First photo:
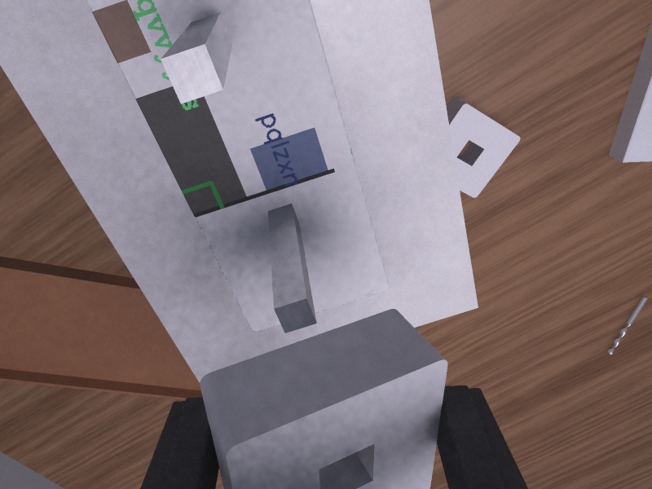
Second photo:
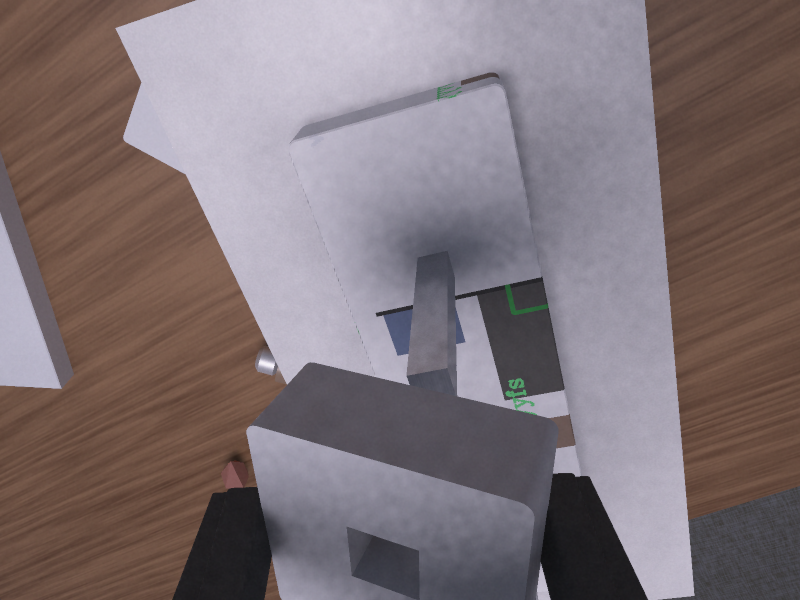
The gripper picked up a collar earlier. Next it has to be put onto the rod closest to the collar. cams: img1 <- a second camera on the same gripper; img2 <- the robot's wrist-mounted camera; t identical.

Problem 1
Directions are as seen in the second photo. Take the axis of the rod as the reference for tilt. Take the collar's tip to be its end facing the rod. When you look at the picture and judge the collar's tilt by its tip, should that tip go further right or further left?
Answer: The tip should go further left.
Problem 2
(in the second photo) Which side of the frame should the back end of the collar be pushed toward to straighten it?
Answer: Right
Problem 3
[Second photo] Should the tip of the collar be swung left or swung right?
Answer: It should be swung left.
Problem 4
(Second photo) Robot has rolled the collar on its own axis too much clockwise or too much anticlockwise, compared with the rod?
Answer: clockwise
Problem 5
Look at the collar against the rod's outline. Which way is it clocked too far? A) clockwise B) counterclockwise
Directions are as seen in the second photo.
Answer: A
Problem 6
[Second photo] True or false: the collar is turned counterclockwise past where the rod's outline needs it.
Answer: False
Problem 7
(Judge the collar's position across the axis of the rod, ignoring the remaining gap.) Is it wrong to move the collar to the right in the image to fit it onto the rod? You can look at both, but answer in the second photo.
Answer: No
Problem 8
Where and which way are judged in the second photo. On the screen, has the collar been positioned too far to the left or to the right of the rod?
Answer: It has been positioned too far to the left.
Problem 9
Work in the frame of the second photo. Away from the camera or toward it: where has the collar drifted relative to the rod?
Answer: Toward it
